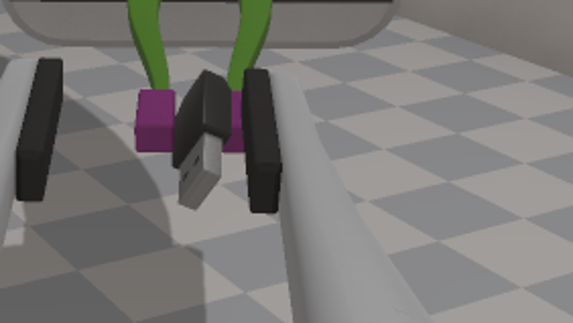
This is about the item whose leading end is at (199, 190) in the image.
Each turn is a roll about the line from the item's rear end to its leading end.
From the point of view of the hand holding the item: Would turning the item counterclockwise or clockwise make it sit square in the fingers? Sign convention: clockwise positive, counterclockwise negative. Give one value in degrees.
27
